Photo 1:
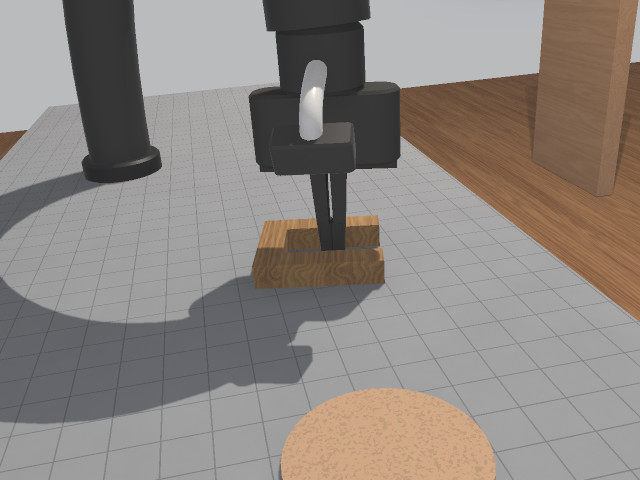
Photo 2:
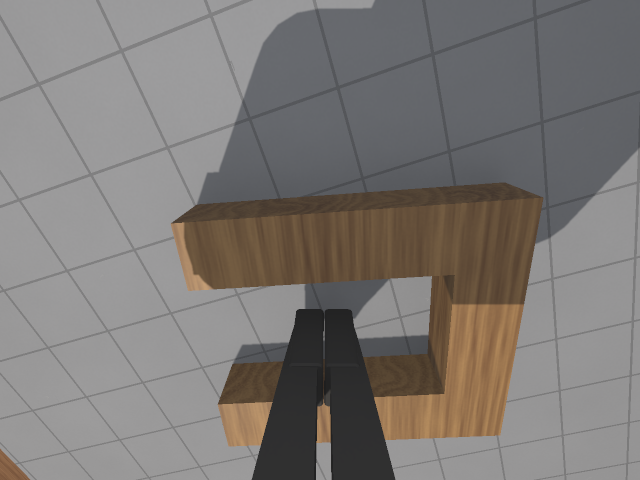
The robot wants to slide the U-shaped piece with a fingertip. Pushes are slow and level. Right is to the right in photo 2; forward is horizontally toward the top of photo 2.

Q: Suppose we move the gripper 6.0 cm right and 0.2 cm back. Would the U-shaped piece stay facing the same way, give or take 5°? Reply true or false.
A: true
